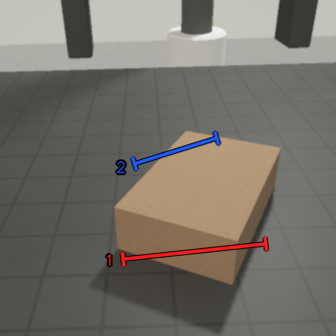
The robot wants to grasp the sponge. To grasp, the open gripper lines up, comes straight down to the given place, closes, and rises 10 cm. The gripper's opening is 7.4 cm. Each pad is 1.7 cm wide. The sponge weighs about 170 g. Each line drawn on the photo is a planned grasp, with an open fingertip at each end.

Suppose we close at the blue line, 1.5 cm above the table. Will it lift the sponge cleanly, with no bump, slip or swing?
No.
